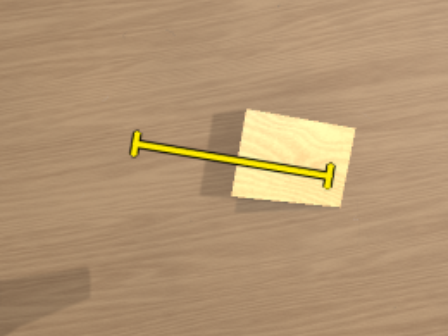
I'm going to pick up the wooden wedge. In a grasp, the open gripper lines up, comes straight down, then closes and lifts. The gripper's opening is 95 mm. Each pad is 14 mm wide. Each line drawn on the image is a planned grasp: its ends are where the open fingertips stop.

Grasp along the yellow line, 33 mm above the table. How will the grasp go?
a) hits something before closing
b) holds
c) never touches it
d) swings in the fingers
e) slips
c
